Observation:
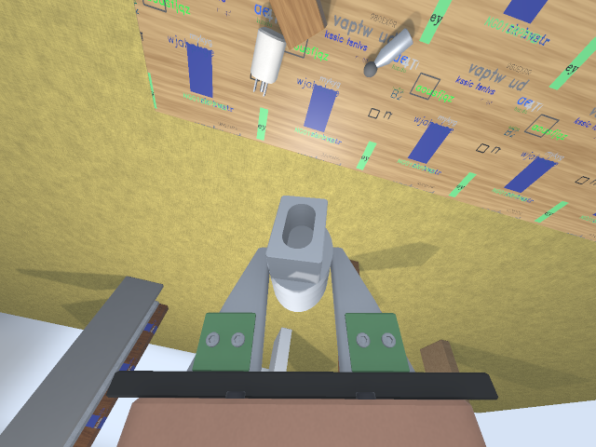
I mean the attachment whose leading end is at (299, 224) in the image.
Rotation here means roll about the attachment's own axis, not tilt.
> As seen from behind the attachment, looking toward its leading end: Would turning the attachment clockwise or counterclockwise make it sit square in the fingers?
Clockwise
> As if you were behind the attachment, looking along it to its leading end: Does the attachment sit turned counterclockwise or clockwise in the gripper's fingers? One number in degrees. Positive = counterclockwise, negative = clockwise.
+8.2
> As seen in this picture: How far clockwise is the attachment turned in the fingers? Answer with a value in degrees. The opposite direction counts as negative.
+8.2
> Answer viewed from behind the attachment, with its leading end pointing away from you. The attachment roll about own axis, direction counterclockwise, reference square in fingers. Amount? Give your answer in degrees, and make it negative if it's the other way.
+8.2
